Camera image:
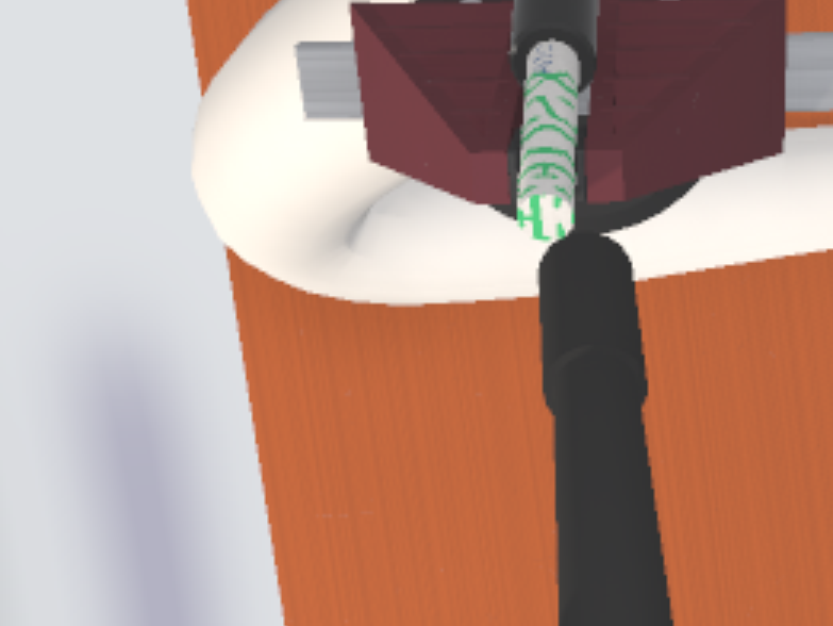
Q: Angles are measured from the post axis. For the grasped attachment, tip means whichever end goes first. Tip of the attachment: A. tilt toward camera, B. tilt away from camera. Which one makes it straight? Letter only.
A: A
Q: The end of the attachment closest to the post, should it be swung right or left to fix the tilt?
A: It should be swung right.
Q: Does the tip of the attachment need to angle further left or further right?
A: Further right
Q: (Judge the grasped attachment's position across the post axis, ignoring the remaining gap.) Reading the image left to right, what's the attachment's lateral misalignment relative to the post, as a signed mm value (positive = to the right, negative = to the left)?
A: +5.3 mm
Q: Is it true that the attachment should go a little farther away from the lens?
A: Yes
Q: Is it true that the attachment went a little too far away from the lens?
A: No
